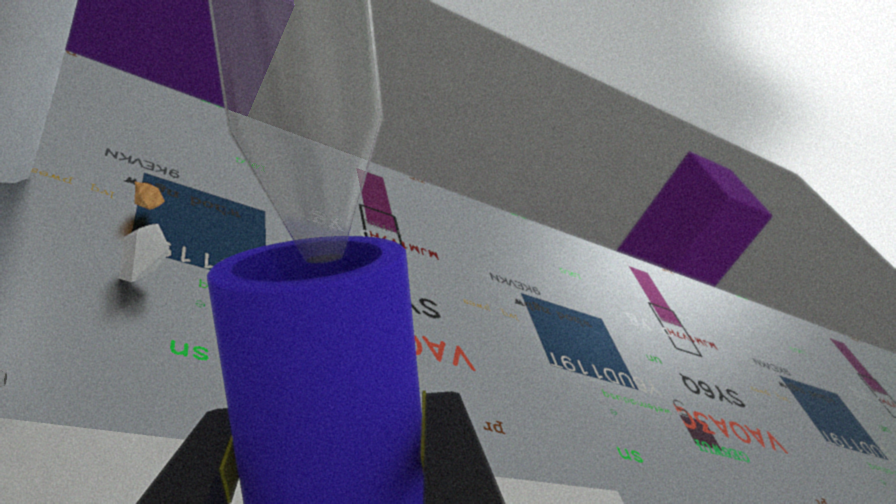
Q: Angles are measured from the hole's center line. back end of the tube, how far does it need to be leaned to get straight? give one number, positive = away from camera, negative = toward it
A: -3°

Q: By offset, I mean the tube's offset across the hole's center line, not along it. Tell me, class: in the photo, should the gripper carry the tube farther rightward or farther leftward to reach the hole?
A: It should carry it farther leftward.

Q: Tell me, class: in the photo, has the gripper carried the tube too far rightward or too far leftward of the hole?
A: It has carried it too far rightward.

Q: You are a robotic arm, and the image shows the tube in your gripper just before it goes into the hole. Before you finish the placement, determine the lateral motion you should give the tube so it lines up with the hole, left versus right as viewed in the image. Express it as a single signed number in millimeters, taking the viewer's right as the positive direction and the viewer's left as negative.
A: -3 mm

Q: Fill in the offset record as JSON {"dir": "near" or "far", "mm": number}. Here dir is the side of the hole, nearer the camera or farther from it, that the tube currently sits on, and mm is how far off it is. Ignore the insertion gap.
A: {"dir": "near", "mm": 3}

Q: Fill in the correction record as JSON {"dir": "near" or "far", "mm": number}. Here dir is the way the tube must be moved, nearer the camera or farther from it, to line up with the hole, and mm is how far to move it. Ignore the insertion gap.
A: {"dir": "far", "mm": 3}

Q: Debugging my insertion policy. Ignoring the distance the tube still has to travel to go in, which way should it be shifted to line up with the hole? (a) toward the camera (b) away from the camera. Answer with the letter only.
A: b
